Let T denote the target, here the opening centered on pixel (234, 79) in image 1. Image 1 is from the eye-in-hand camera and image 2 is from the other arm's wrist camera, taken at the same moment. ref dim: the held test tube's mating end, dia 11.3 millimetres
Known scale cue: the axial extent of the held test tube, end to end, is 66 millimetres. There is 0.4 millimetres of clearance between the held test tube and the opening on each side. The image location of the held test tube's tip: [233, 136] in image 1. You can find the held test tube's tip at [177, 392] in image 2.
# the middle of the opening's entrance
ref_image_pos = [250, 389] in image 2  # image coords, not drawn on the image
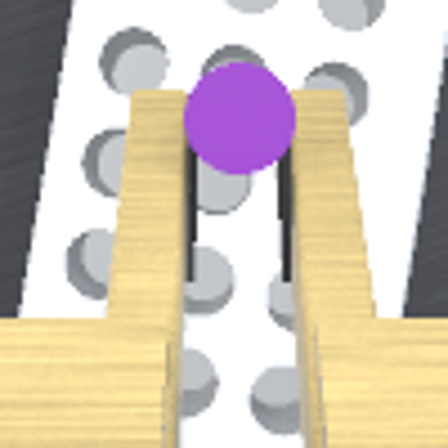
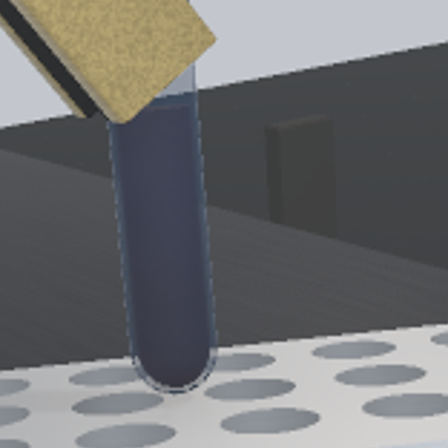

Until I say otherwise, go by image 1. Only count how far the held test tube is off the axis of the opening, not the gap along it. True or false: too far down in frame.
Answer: True

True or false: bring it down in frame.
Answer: False
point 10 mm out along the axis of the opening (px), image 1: [235, 75]
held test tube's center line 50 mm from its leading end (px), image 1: [238, 124]
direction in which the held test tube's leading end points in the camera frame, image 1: [0.00, 0.03, 1.00]
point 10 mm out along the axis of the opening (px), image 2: [244, 314]
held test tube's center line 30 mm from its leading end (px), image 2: [156, 159]
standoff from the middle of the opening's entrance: 1.0 mm
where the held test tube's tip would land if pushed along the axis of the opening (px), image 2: [178, 399]
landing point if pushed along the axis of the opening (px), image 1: [233, 136]

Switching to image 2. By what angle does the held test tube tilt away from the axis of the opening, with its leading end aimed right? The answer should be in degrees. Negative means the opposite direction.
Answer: -0.1
